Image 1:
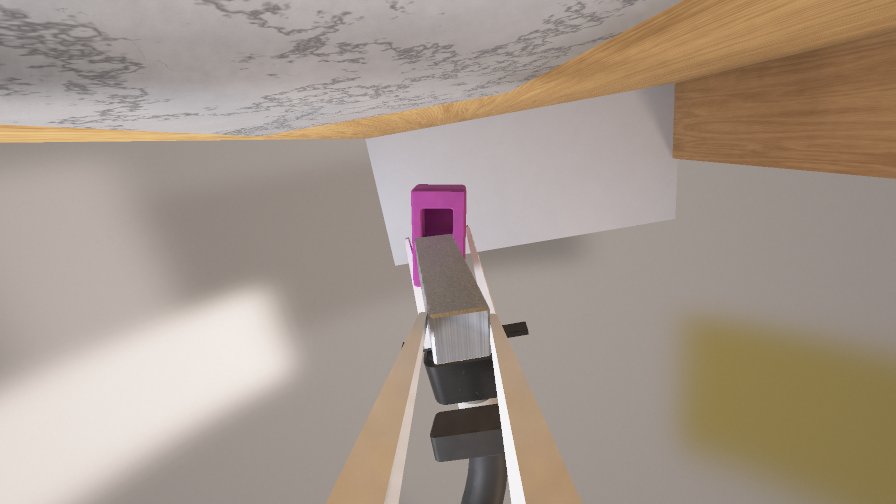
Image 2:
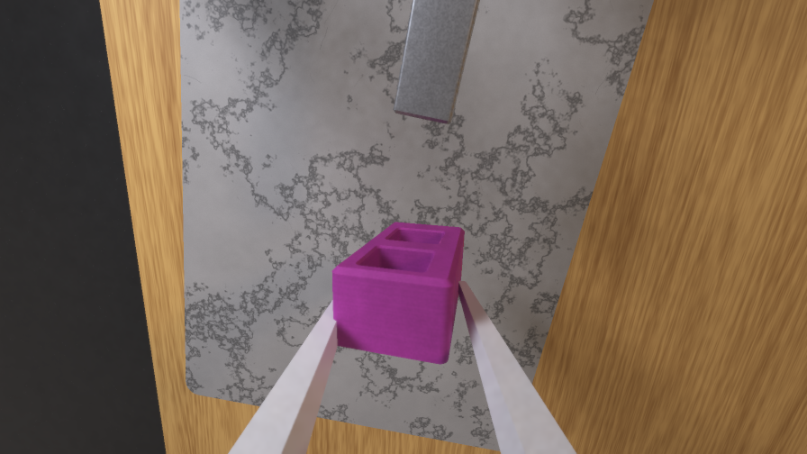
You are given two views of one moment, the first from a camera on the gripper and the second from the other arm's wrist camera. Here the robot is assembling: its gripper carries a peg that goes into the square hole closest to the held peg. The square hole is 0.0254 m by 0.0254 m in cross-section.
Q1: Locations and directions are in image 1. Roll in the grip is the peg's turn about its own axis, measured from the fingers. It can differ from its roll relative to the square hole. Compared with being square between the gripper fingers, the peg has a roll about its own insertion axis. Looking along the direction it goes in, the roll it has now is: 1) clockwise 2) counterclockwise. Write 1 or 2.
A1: 2
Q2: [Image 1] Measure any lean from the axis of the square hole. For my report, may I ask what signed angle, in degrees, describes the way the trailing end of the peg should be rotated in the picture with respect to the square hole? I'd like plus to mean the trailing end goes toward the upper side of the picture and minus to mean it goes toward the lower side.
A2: +4°
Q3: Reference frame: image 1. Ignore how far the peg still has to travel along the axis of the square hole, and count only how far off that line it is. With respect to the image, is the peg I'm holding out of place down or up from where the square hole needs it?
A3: down
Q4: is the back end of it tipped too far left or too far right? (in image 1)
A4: right
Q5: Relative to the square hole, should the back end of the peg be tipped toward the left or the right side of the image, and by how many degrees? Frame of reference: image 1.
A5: Toward the left side, 11 degrees
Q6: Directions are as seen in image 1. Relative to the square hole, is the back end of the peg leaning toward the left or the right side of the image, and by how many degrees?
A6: Toward the right side, 11 degrees
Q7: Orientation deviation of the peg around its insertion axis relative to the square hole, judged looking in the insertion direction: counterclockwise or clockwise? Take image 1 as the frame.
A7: counterclockwise
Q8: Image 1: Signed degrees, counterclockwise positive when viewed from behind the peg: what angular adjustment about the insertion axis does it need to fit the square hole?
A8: -5
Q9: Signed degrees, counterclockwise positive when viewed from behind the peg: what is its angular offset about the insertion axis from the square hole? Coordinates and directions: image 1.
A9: +5
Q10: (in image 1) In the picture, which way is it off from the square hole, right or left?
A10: right
